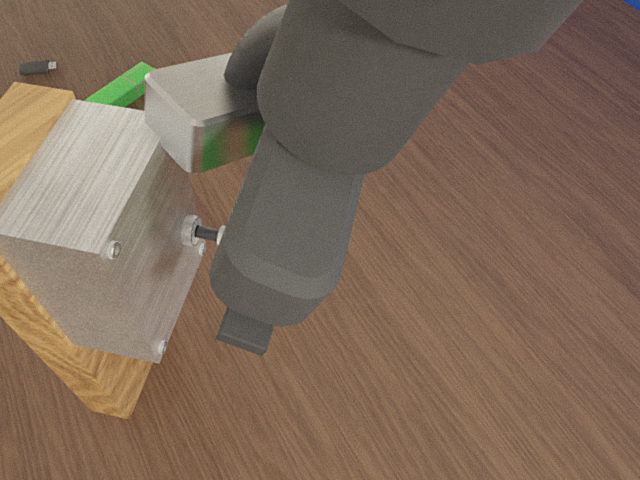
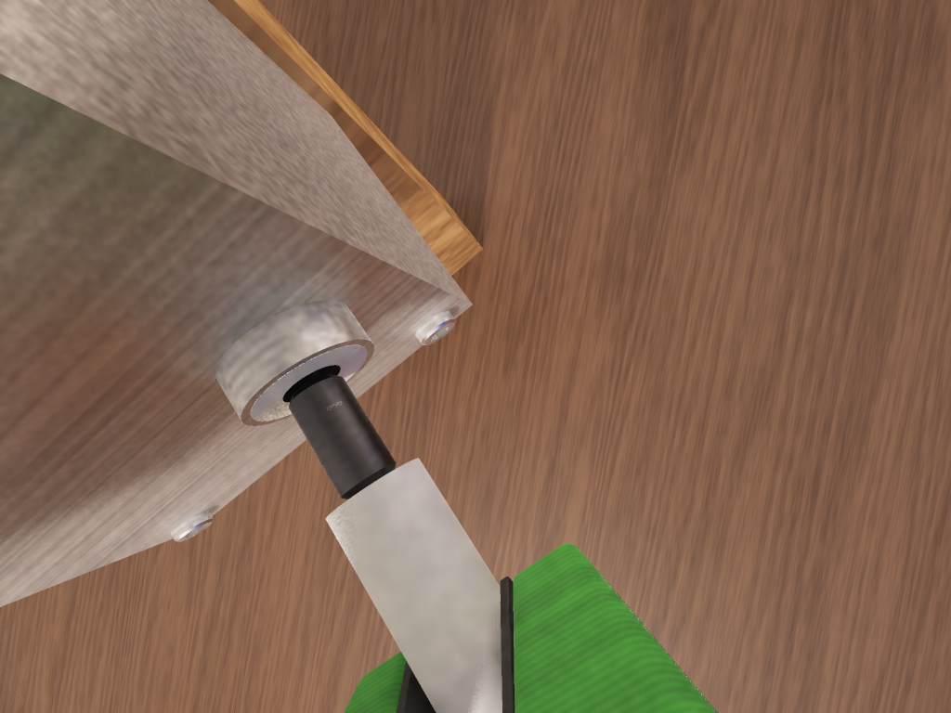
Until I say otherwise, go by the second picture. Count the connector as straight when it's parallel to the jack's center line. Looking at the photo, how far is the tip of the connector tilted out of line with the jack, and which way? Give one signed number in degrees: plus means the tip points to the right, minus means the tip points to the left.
1.8°

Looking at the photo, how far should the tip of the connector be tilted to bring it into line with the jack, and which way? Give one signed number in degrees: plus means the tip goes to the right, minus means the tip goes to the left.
-1.8°

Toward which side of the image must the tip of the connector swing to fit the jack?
Left
